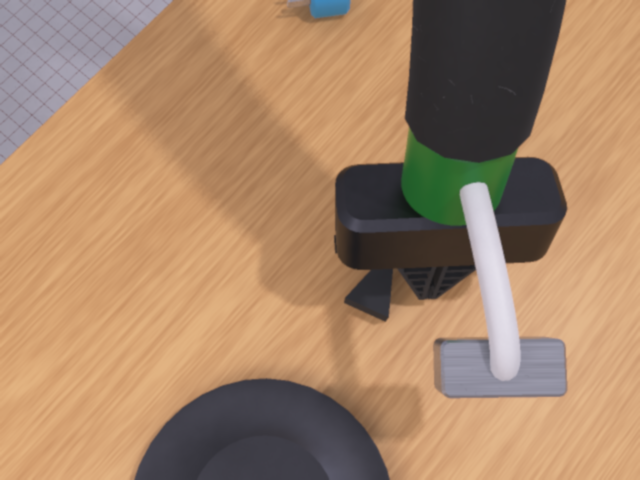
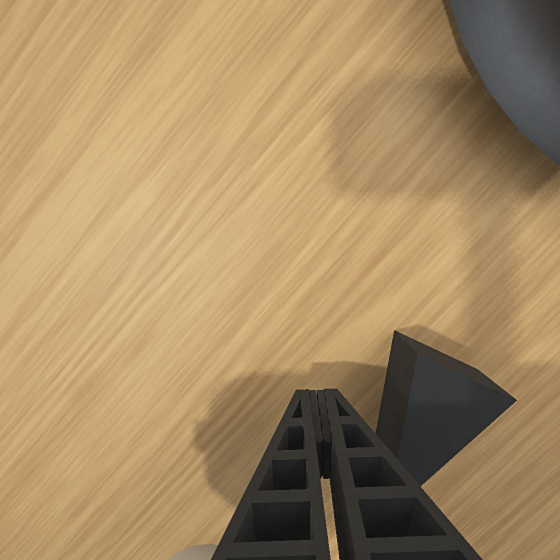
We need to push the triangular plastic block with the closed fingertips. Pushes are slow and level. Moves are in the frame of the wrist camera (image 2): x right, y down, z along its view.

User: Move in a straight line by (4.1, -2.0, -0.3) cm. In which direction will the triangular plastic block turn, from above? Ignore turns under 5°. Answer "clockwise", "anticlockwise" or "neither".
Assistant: clockwise

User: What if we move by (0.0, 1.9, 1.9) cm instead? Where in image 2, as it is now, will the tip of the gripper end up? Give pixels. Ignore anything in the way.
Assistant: (311, 442)

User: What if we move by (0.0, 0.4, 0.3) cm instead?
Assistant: (315, 416)

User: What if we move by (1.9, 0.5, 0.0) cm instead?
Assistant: (374, 424)
